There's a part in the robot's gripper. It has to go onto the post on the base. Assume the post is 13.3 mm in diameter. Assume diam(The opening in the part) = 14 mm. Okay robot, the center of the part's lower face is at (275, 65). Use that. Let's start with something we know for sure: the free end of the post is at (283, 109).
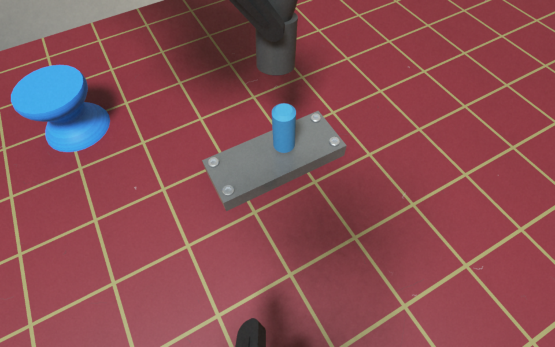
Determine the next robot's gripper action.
Tilt the part's top 2° to the left and 11° nearer to the camera, pivoting on its leading end. Shift the part 3.7 mm to the right and 8.7 mm nearer to the camera. Then slide it straight on.
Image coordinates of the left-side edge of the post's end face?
(275, 110)
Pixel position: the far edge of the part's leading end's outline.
(275, 56)
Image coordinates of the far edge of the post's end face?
(283, 103)
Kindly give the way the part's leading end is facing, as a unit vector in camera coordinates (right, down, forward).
[-0.02, 0.69, 0.73]
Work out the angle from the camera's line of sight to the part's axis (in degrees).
61°
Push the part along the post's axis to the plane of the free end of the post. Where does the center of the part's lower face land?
(276, 98)
